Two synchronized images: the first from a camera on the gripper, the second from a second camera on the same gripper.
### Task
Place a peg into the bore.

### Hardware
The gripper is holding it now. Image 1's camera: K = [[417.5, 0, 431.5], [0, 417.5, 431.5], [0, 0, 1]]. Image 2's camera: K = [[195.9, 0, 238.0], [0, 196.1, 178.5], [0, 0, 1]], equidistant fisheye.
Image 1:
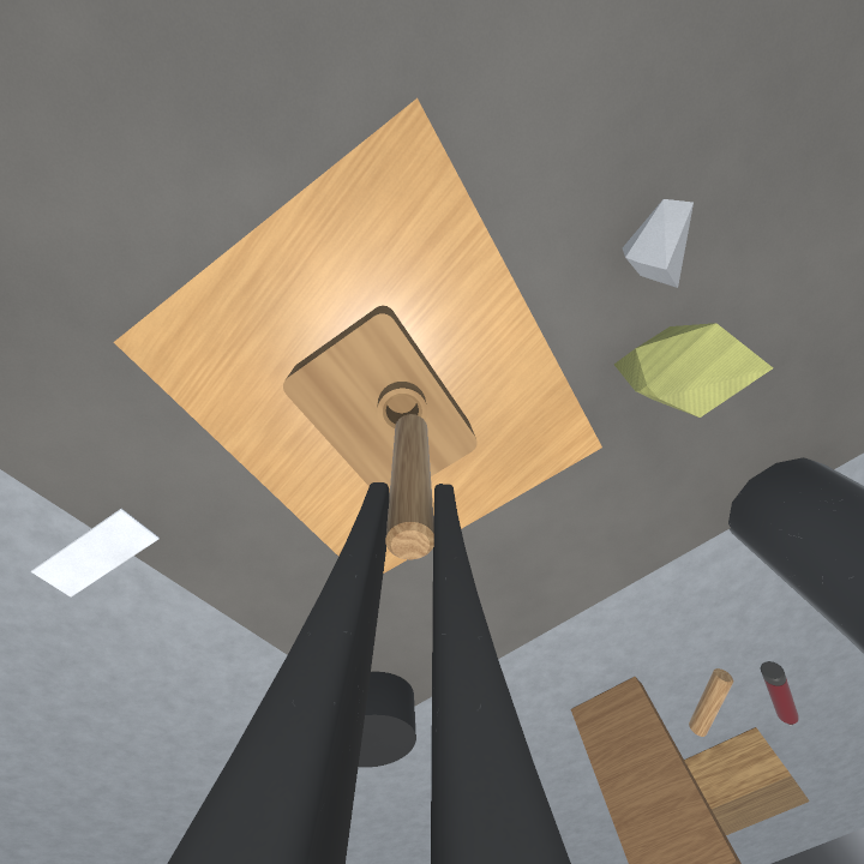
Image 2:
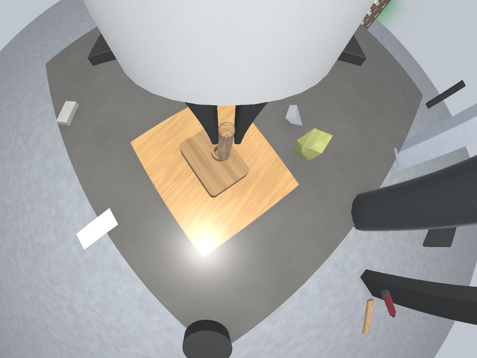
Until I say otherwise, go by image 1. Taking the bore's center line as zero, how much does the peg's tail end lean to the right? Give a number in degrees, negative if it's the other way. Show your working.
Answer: Tip at (411, 427)
50 mm back along its center line: (410, 503)
If it were straight, that would be at (419, 500)
The difference has a component of 8.8 px to the left
At about 3.42 px/mm, that's 8.8 / 3.42 = 2.6 mm
Its tail end leans asin(2.6 / 50) = 3° that way, so its tip points to the right
So: -3
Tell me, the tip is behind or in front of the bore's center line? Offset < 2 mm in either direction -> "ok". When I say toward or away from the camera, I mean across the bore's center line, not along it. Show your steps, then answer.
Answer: Image 1: tip at (411, 427), bore at (402, 412)
Image 2: tip at (223, 155), bore at (220, 150)
Let g be the gap along the axis, d the offset away from image 1's camera, and s the offset to the right in image 1
s ≈ 2.9 mm
In image 1 it looks 6.3 mm out along the axis: 0.39 g + 0.92 d - 0.02 s = 6.3
In image 2 it looks -4.3 mm out along the axis: 0.35 g - 0.91 d + 0.24 s = -4.3
Solving: g = 1.8 mm, d = 6.2 mm
So: behind
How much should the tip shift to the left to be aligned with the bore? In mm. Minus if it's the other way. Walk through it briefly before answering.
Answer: Tip at (411, 427), bore at (402, 412)
Gap along the axis ≈ 1.8 mm
Pushed straight in, it lands at (411, 425)
Its miss has a component of 7.4 px to the right
Scale that way ≈ 2.5 px/mm
Offset = 7.4 / 2.5 = 3.0 mm
So: +3.0
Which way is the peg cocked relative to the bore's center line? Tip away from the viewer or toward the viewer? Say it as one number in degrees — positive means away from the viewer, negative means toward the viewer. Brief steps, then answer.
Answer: Tip at (411, 427)
50 mm back along its center line: (410, 503)
If it were straight, that would be at (419, 500)
The difference has a component of 3.1 px away from the viewer
At about 2.81 px/mm, that's 3.1 / 2.81 = 1.1 mm
Its tail end leans asin(1.1 / 50) = 1° that way, so its tip points toward the viewer
So: -1
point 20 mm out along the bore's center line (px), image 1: (404, 434)
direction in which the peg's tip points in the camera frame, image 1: [-0.04, -0.46, 0.89]
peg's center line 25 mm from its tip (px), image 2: (224, 147)
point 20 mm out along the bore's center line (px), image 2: (221, 143)
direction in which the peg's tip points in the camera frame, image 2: [-0.10, 0.18, 0.98]
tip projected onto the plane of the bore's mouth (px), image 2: (223, 155)
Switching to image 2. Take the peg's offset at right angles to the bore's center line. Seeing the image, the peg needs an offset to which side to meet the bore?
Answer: The left
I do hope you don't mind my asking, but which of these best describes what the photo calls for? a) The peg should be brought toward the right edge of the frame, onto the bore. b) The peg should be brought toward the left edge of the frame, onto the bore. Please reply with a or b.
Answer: b
